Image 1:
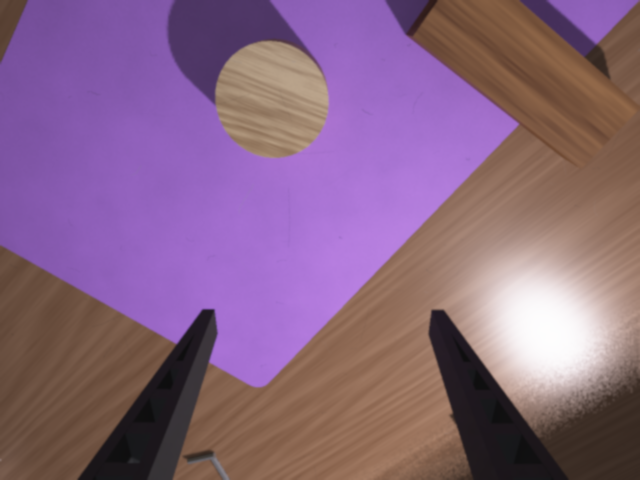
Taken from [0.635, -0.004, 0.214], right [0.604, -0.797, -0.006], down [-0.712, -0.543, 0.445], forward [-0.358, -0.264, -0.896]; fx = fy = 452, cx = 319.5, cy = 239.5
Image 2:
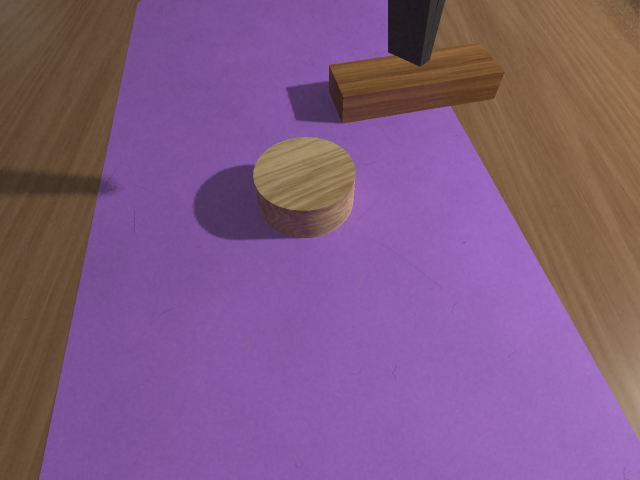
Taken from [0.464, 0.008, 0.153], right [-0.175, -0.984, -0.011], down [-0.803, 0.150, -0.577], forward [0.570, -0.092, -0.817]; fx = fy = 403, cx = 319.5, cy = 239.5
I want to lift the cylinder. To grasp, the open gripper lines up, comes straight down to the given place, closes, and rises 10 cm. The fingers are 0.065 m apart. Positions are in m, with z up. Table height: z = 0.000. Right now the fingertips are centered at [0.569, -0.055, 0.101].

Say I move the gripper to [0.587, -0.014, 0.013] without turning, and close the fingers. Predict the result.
It's held firmly, and lifts cleanly.

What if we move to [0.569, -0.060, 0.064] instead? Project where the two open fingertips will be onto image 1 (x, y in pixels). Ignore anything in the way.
[248, 268] and [418, 268]
